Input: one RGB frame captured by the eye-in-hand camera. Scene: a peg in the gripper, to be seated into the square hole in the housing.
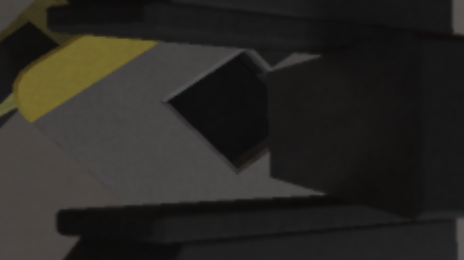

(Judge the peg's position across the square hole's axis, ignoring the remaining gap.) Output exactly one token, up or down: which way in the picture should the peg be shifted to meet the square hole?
up
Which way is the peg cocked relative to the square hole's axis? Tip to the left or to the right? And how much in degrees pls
1 deg left
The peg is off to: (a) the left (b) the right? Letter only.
b
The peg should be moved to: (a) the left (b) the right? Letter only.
a
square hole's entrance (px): (242, 109)
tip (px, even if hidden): (327, 125)
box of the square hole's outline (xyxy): [166, 48, 312, 169]
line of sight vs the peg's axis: 9 deg
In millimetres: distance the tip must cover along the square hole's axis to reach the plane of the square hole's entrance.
Can't tell exactly when looking along the axis: roughly 55 to 81 mm. A side view would settle it.
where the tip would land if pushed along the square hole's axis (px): (273, 124)
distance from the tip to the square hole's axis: 5.8 mm
